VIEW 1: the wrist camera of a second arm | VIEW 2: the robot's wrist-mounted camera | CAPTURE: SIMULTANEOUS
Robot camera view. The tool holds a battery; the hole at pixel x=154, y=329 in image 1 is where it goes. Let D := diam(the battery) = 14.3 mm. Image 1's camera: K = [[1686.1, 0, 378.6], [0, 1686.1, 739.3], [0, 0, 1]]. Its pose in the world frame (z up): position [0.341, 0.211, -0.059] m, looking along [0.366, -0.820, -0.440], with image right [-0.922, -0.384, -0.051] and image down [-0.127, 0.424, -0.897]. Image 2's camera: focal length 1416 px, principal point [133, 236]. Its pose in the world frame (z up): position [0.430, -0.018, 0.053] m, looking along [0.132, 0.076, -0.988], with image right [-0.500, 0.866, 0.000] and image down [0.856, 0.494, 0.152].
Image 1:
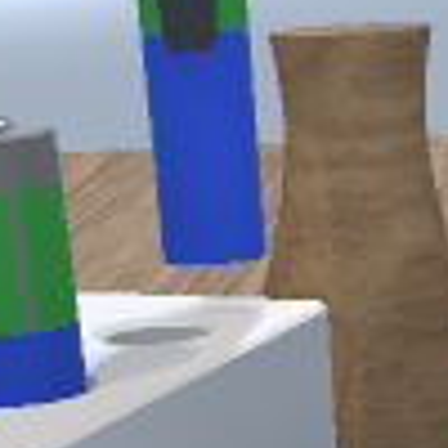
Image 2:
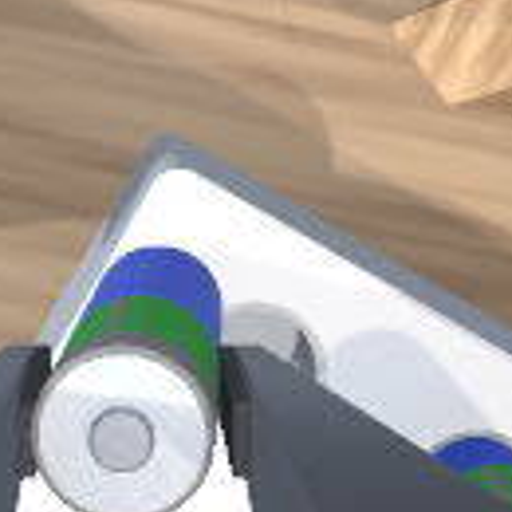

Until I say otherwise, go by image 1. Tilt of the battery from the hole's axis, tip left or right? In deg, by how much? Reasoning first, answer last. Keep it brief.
Tip at [215, 260]
20 mm back along its center line: [201, 106]
If it were straight, that would be at [201, 106]
The difference has a component of 0.6 px right
At about 7.51 px/mm, that's 0.6 / 7.51 = 0.1 mm
Its tail end leans asin(0.1 / 20) = 0° that way
=> 0°
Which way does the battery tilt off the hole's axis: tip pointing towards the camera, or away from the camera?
towards
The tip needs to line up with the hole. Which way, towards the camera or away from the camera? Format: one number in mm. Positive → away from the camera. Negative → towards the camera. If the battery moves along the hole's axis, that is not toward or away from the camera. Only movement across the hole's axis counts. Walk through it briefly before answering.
Image 1: tip at [215, 260], hole at [154, 329]
Image 2: tip at [158, 308], hole at [253, 374]
Let g be the gap along the axis, d the offset away from image 1's camera, and s the offset to the right in image 1
s ≈ 9.1 mm
In image 1 it looks 8.6 mm out along the axis: 0.98 g + 0.21 d = 8.6
In image 2 it looks -7.7 mm across the axis (right is positive): -0.94 d + 0.33 s = -7.7
Solving: g = 6.3 mm, d = 11.4 mm
=> -11.4
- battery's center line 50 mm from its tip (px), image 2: [122, 437]
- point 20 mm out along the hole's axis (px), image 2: [270, 422]
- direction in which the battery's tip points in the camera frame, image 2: [0.07, -0.15, 0.99]
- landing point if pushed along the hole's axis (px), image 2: [157, 296]
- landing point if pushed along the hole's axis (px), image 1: [219, 307]
